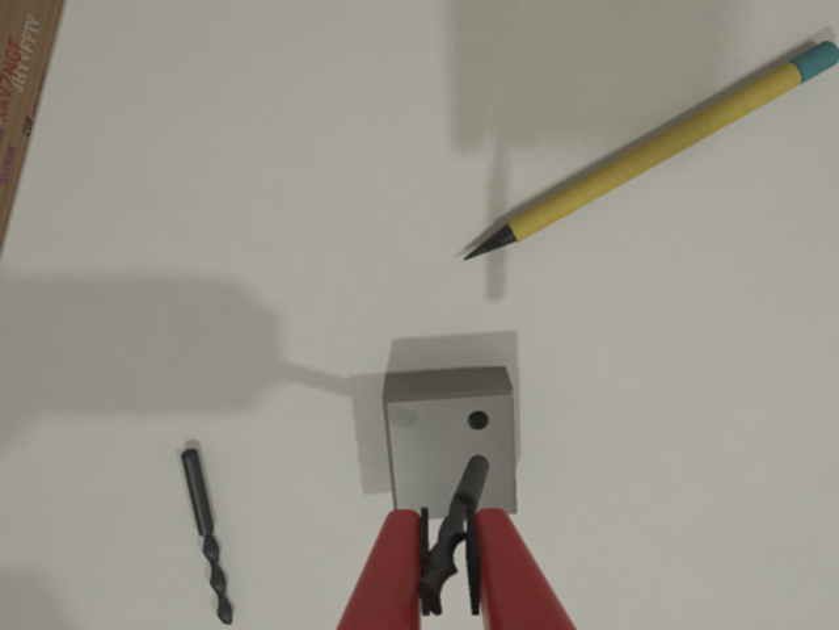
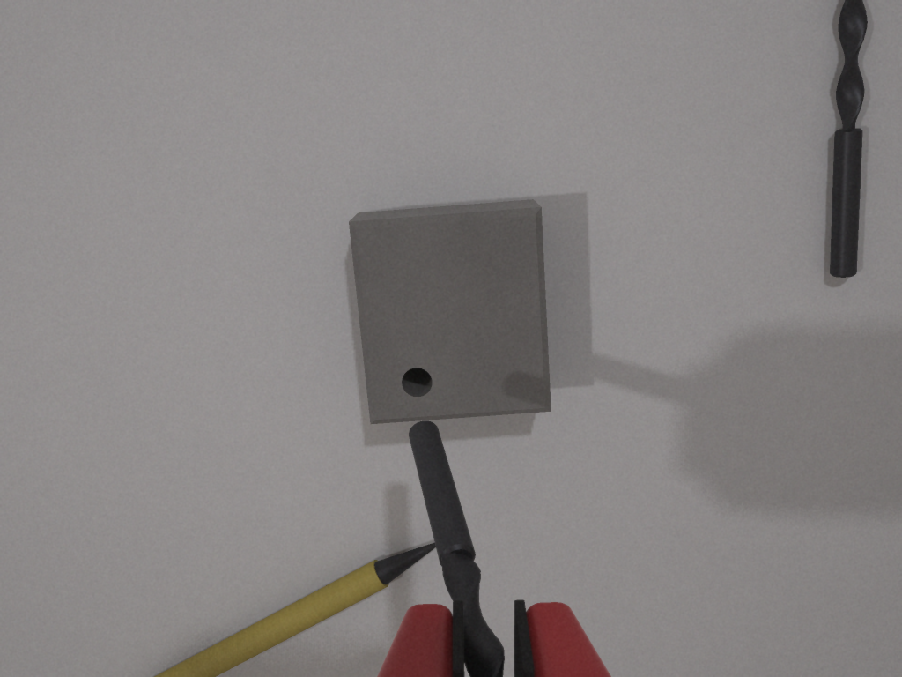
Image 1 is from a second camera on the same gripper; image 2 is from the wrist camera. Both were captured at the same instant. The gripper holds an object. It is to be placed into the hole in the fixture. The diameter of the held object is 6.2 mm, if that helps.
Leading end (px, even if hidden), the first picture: (478, 464)
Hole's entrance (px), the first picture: (478, 420)
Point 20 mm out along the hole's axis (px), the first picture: (484, 450)
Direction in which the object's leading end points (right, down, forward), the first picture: [0.20, -0.02, 0.98]
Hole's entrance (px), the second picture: (416, 382)
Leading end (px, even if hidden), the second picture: (423, 431)
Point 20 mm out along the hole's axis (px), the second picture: (412, 410)
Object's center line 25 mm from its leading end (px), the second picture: (446, 515)
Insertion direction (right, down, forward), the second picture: [0.00, -0.25, 0.97]
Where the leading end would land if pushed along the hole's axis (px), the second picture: (427, 386)
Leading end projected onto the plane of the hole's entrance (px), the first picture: (470, 417)

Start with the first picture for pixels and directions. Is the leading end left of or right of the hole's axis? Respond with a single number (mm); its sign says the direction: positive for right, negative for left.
-2.3

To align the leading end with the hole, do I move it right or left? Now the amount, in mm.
2.3 mm right

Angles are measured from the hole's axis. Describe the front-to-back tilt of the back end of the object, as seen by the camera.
Leaning toward the camera

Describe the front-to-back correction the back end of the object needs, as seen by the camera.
Leaning away from the camera

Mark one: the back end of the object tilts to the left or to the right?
left

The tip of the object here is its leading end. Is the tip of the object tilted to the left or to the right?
The tip is tilted to the right.

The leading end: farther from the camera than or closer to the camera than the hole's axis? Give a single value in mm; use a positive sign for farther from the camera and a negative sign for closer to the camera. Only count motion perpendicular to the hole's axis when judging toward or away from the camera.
-1.4

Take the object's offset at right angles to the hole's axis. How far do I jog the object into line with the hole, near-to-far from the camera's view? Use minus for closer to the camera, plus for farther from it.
+1.4 mm

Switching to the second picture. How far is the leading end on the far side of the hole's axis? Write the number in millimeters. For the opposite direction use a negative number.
0.6

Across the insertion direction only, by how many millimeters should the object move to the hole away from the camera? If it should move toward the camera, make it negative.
-0.6 mm

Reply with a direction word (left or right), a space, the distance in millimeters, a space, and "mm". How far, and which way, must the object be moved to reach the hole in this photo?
left 2.6 mm

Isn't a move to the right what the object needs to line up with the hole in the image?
No
